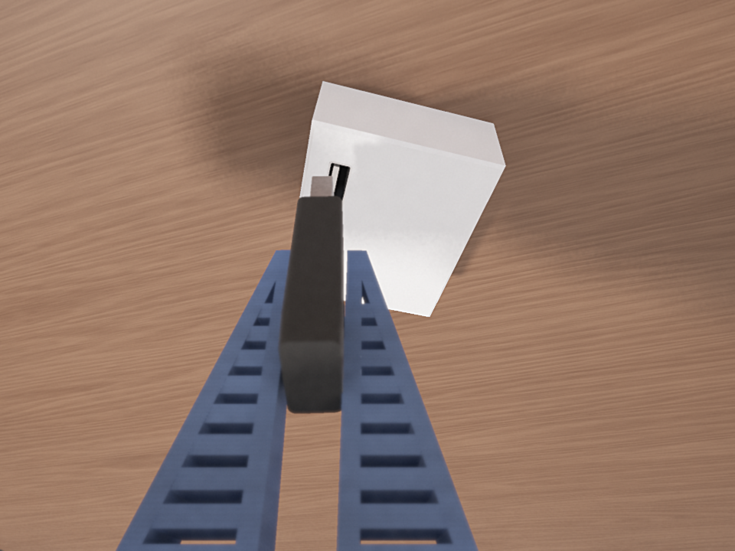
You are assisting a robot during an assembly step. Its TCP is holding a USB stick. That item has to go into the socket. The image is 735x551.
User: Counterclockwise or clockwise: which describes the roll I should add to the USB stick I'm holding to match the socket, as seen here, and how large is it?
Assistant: Clockwise, 13°.
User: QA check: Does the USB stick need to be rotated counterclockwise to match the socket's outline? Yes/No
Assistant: No
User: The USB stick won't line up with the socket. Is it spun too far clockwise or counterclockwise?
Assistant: It's spun 13° too far counterclockwise.
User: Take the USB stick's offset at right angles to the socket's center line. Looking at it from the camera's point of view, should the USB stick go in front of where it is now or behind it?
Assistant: behind
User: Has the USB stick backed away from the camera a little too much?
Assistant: No
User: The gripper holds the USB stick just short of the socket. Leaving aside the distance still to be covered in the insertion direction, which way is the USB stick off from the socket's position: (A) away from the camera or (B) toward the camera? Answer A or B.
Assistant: B
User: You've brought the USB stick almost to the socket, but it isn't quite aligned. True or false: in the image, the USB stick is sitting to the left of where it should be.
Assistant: True
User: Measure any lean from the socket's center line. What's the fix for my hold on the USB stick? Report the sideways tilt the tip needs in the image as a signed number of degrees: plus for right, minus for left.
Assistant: 4°
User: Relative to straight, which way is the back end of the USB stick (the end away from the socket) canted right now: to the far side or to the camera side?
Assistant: Camera side
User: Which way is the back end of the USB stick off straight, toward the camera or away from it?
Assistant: Toward the camera, by 7°.
